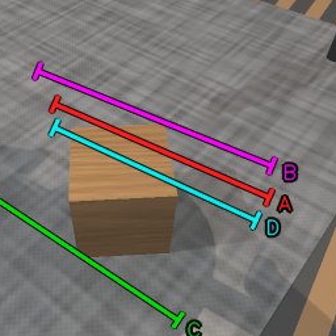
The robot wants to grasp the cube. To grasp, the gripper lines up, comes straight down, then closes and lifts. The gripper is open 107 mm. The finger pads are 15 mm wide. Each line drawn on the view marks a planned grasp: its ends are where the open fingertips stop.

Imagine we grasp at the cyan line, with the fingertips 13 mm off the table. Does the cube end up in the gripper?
No.
